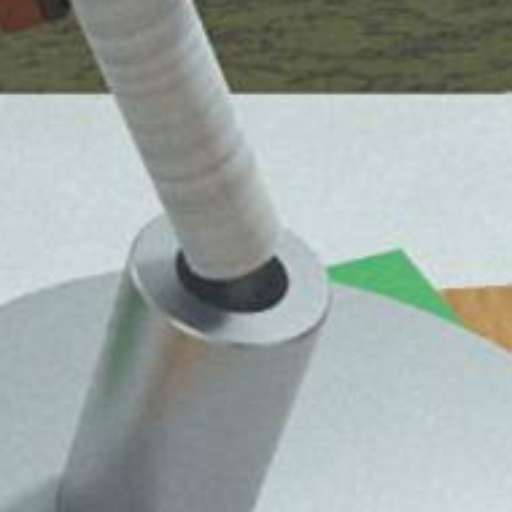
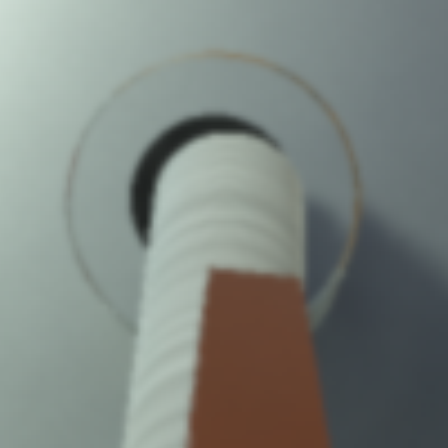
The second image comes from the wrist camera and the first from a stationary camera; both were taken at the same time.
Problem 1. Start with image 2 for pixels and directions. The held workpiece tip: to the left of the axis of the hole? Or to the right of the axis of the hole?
Right

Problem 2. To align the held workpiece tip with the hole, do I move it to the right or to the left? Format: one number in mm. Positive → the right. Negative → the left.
-1.3

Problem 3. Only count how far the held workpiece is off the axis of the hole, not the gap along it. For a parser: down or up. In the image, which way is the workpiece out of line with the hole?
down

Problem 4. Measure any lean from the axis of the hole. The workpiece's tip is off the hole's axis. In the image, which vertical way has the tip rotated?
Up

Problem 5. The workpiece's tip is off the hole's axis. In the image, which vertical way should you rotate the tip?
Down
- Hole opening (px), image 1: [232, 272]
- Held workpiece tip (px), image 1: [235, 243]
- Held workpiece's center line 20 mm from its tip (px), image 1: [170, 92]
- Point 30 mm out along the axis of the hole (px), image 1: [311, 40]
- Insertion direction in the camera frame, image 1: [-0.15, 0.64, 0.76]
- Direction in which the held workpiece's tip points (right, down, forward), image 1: [0.40, 0.64, 0.66]
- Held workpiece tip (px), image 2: [229, 201]
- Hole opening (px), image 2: [213, 197]
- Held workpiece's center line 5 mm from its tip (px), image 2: [227, 234]
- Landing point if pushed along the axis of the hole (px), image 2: [230, 210]
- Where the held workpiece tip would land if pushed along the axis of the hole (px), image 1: [223, 279]

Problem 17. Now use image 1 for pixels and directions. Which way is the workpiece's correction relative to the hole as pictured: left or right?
Right

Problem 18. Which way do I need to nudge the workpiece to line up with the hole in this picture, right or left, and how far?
Right, 0.6 mm
